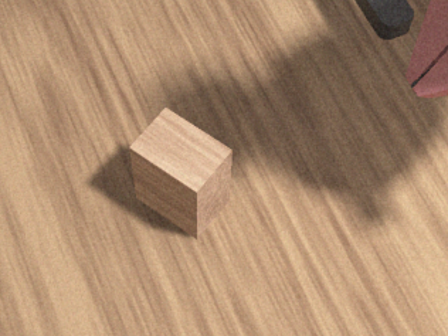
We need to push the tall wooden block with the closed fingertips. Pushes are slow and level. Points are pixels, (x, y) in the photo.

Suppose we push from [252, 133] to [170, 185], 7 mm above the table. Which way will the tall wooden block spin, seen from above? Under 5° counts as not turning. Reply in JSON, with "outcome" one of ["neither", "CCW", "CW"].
{"outcome": "CCW"}
